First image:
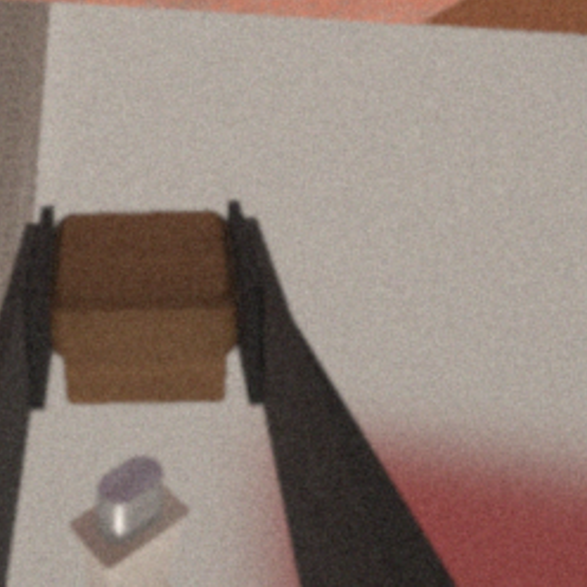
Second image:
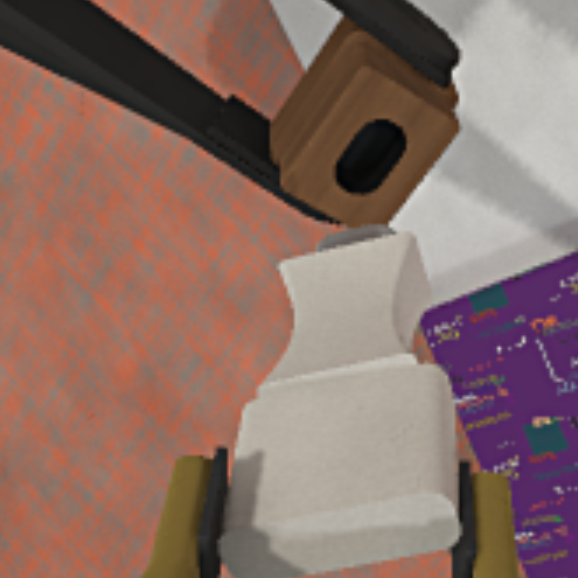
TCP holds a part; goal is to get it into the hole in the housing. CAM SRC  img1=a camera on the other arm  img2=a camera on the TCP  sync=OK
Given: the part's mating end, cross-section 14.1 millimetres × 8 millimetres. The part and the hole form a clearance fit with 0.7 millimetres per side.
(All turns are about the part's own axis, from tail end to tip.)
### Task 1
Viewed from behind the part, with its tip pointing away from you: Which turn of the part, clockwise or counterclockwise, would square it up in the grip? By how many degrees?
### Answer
Clockwise, 19°
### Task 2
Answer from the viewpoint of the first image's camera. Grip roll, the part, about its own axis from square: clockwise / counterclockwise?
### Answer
Clockwise
